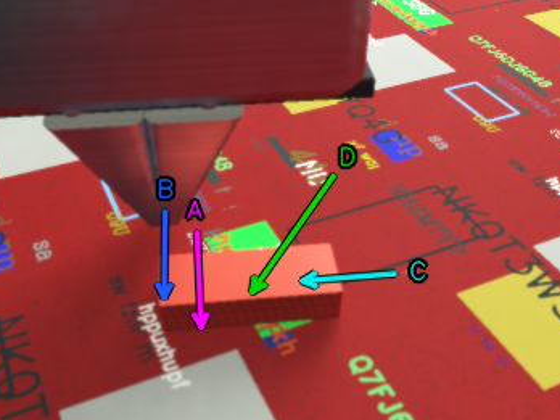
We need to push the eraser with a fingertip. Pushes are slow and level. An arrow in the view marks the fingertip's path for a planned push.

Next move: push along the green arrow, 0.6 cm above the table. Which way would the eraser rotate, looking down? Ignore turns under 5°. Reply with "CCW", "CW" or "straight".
CW
